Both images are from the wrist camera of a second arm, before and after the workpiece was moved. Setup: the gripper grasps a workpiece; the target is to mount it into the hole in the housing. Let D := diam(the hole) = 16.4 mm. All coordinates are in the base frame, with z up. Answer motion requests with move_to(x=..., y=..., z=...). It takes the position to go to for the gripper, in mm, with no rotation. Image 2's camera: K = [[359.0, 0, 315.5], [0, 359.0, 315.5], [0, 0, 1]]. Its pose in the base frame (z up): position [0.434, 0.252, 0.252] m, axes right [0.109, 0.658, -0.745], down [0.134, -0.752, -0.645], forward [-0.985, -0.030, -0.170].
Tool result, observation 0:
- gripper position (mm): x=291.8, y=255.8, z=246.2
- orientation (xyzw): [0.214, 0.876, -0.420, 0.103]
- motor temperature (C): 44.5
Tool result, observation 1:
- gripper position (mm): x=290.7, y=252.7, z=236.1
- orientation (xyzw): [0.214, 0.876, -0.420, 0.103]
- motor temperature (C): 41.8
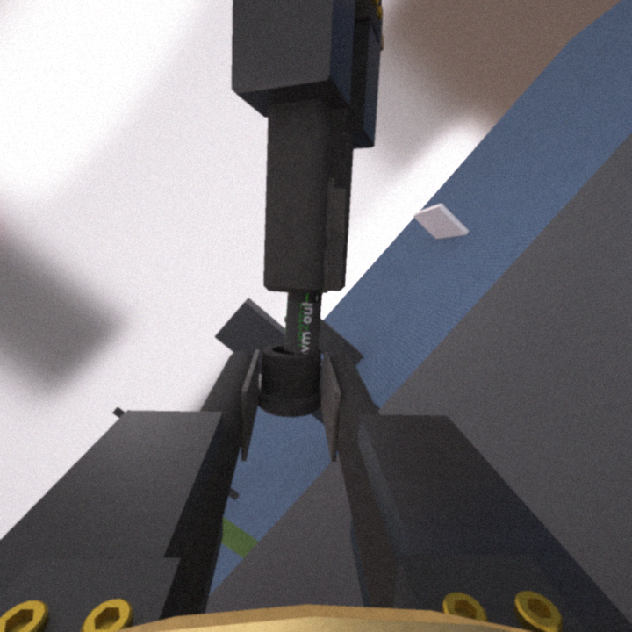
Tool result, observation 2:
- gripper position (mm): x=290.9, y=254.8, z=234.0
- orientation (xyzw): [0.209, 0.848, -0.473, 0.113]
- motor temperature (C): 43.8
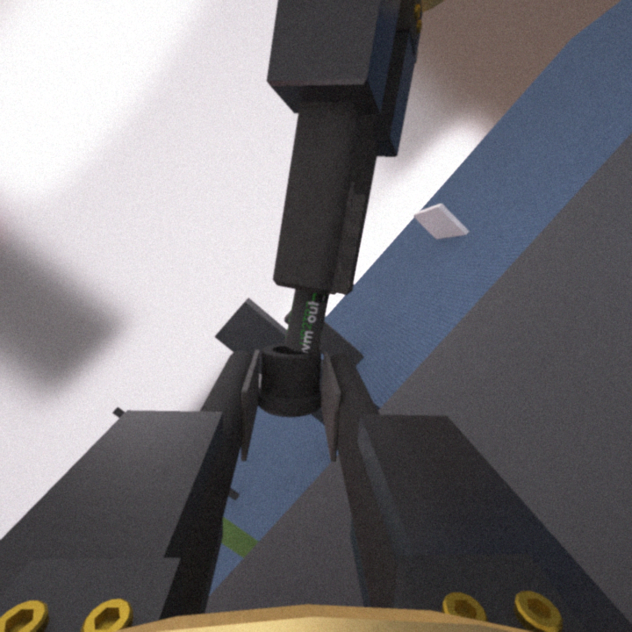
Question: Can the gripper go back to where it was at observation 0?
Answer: move_to(x=291.8, y=255.8, z=246.2)
